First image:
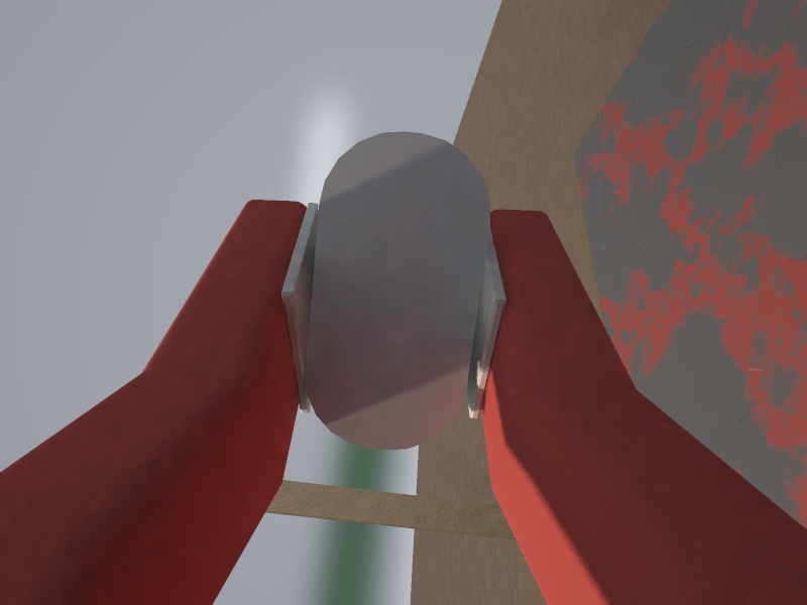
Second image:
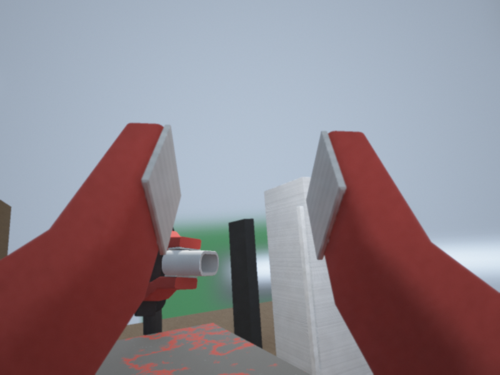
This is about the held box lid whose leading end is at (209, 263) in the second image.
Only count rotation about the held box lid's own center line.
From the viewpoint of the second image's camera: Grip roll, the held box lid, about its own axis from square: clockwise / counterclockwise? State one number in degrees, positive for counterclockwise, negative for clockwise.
4.3
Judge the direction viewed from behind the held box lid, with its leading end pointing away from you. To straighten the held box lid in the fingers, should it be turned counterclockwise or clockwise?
counterclockwise
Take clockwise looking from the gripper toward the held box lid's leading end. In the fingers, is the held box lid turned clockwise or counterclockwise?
clockwise
